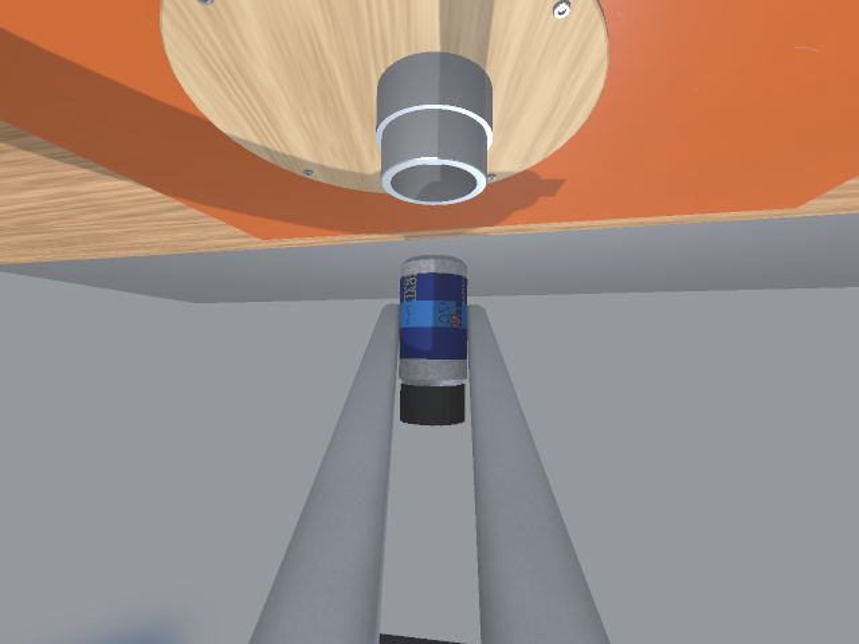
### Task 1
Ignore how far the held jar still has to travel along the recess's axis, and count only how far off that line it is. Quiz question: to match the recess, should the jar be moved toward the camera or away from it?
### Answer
Away from it
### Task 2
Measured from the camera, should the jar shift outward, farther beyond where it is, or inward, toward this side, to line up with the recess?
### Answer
Outward
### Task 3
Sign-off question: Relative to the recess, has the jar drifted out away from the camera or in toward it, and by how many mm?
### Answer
In toward the camera, 4 mm
